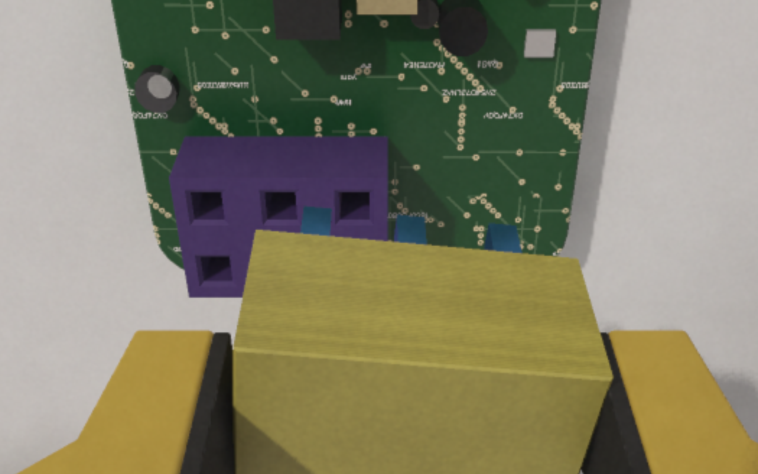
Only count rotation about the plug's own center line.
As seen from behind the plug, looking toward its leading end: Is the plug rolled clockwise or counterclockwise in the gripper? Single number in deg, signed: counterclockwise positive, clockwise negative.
-6

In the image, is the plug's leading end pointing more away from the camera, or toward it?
Away

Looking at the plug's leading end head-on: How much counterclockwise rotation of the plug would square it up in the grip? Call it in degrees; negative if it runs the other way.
-6
